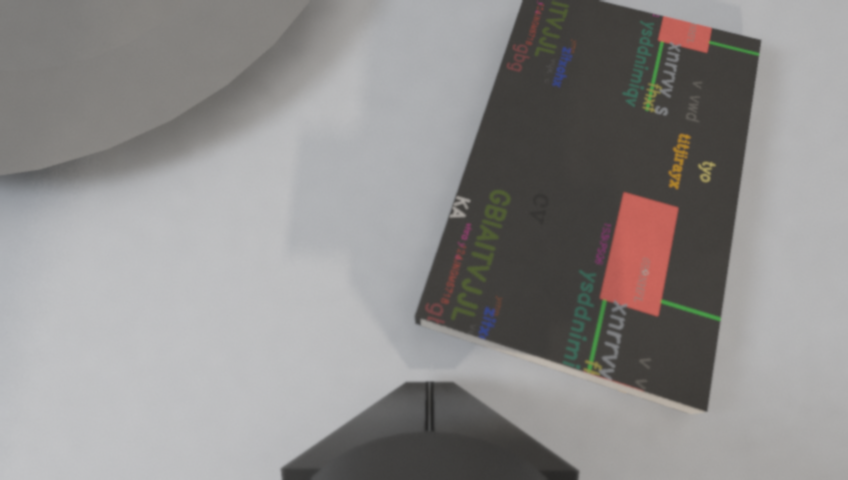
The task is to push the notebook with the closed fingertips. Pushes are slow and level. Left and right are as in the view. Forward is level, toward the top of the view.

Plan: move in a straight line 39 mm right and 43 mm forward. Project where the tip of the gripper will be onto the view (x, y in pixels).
(549, 252)

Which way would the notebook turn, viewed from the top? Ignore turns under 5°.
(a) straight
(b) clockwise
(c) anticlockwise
a

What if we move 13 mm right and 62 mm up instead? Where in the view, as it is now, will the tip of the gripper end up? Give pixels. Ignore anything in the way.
(497, 359)
